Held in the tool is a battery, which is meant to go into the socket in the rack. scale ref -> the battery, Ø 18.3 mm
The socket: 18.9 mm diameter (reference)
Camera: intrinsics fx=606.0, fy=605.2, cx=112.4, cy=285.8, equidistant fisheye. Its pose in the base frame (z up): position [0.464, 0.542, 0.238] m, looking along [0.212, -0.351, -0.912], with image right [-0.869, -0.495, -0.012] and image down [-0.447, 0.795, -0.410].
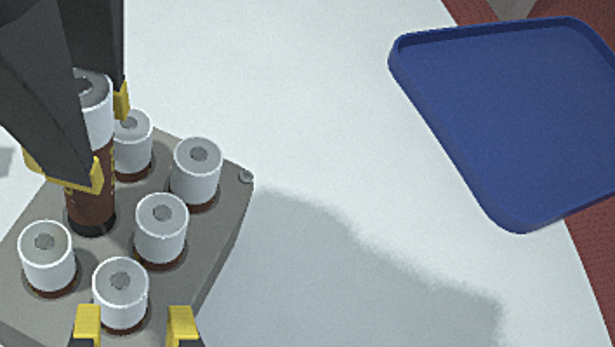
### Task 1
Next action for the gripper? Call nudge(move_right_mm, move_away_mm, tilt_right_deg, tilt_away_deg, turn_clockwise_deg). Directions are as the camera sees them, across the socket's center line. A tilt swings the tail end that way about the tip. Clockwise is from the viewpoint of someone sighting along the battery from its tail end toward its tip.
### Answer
nudge(0.1, -0.2, 0, 0, 0)
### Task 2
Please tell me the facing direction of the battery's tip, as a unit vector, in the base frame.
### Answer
[0.00, 0.00, -1.00]
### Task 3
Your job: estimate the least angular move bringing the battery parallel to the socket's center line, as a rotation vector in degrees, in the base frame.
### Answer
[0, 0, 0]
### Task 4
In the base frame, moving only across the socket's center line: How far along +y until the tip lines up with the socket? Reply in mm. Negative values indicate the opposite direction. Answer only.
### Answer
0.2
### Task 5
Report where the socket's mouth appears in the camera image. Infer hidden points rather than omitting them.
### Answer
(91, 214)
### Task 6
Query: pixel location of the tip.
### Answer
(90, 205)
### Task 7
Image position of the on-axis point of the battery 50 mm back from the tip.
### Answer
(83, 120)
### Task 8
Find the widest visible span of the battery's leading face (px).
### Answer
48 px
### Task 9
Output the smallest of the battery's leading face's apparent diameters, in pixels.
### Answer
41 px
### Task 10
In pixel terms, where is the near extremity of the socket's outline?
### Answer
(93, 235)
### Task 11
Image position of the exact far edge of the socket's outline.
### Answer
(89, 194)
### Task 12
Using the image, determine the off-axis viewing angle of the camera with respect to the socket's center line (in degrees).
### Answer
31°
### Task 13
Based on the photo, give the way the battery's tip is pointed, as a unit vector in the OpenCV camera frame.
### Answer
[0.01, 0.41, 0.91]
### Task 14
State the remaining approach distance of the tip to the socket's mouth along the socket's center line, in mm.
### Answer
6.1 mm
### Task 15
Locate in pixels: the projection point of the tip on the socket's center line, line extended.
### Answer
(90, 206)
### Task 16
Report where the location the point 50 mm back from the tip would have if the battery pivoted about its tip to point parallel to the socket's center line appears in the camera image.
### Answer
(83, 120)
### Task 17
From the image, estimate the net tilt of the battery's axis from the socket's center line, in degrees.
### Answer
0°
